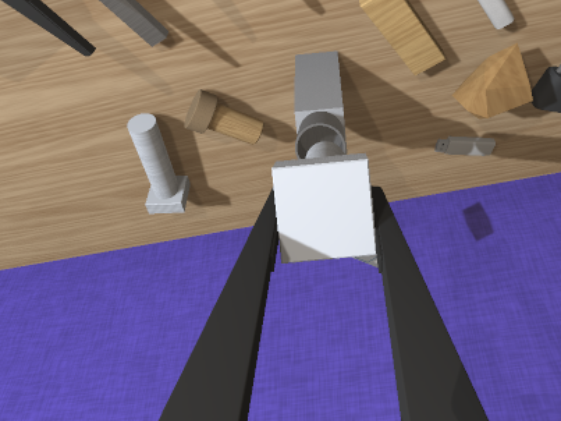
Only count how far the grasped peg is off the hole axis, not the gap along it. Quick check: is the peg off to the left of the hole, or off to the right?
It's off to the right.
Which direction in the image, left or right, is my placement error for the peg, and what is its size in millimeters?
Right, 3.4 mm
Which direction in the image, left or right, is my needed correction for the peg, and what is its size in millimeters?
Left, 3.4 mm
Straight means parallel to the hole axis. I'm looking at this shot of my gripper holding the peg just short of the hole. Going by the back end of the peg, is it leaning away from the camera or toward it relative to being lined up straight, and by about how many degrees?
Toward the camera, 9°
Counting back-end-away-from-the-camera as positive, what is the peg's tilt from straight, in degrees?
-9 degrees
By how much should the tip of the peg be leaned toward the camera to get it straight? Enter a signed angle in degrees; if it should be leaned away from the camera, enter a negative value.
9°
